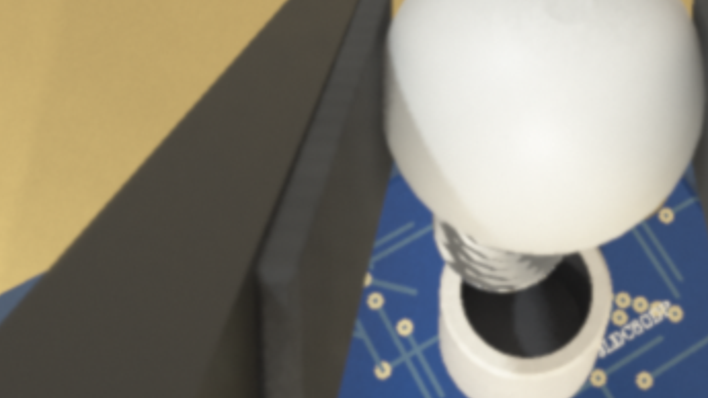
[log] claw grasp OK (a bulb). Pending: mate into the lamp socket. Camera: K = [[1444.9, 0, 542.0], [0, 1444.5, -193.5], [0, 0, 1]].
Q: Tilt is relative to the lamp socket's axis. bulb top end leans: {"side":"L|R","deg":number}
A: {"side":"R","deg":4}
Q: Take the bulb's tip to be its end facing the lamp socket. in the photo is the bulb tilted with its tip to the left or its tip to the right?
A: left
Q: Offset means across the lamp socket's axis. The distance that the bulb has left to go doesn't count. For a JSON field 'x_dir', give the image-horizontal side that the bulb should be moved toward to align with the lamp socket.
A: right
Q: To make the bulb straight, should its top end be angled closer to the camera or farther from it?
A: It should be angled closer to the camera.
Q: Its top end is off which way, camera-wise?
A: Away from the camera.
